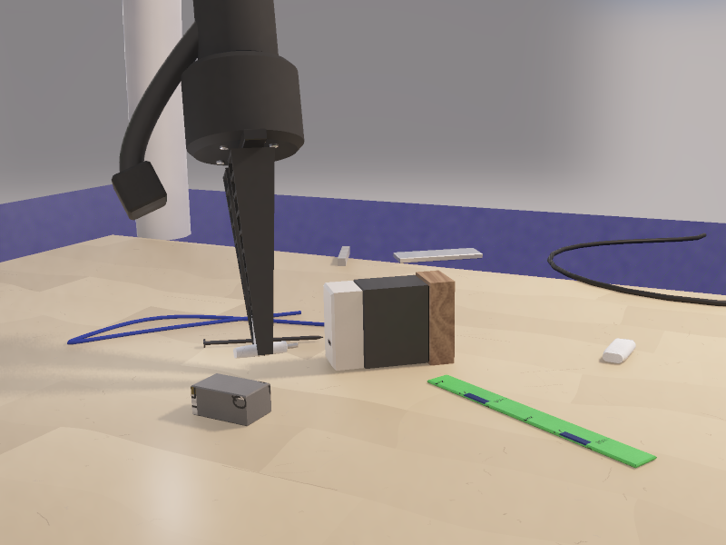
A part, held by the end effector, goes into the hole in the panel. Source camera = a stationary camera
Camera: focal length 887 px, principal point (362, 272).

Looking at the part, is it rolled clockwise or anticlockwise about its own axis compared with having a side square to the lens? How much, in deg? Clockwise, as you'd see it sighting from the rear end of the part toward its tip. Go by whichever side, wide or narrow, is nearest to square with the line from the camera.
Hard to tell from this view: somewhere between 14 deg clockwise and 19 deg anticlockwise. I'd look again from closer, or from another side.
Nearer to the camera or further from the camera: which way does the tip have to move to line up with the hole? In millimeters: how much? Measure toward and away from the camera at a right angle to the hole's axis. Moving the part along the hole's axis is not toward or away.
Unclear from this view: somewhere between 4.0 mm nearer and 10.0 mm further. A closer look or another angle would help.
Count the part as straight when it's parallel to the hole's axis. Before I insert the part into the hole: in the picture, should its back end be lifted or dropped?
Lifted
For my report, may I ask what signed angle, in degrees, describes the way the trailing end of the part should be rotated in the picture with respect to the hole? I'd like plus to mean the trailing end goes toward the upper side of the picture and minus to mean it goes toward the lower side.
+2°
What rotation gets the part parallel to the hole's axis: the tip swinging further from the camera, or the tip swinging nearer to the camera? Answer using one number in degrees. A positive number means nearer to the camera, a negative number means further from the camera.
+4
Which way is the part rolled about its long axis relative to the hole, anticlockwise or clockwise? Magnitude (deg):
Can't tell exactly from this view: probably between 5 deg anticlockwise and 38 deg anticlockwise. I'd look again from closer, or from another side.
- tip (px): (296, 345)
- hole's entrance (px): (329, 342)
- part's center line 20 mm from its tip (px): (263, 349)
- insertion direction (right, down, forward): [0.97, -0.07, 0.23]
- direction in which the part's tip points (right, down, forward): [0.95, -0.10, 0.30]
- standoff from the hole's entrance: 19.5 mm
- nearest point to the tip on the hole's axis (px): (296, 345)
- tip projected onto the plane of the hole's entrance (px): (329, 342)
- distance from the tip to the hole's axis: 0.0 mm
